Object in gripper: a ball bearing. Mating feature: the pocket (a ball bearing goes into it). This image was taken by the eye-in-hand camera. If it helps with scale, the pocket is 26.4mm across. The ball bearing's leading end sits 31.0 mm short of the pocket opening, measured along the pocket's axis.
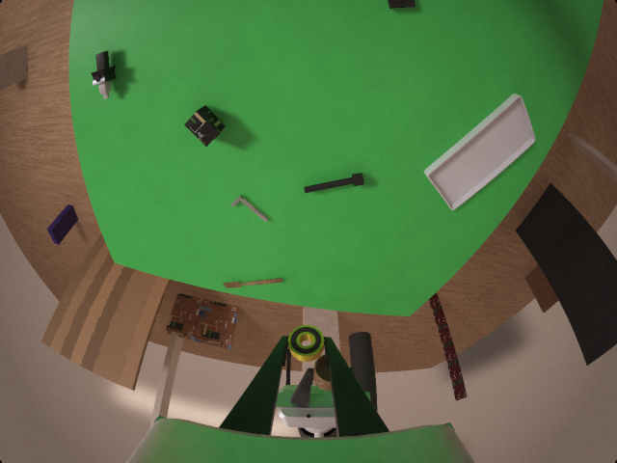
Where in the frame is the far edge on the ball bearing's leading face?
[309, 331]

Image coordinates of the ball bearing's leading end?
[306, 346]

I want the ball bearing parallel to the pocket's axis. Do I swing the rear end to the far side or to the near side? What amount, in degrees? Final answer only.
Far side, 5 deg

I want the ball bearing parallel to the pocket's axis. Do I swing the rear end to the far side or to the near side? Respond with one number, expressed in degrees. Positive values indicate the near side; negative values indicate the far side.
-5

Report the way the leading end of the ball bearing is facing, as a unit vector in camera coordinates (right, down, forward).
[0.05, 0.78, 0.62]

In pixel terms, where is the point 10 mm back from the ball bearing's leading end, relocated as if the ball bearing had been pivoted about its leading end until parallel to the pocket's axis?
[307, 339]

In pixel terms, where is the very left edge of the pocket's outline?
[315, 365]

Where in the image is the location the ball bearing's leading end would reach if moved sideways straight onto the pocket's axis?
[335, 351]

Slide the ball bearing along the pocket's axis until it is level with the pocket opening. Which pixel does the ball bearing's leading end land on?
[306, 362]

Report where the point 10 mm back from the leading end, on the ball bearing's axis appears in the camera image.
[306, 340]

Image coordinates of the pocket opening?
[331, 367]
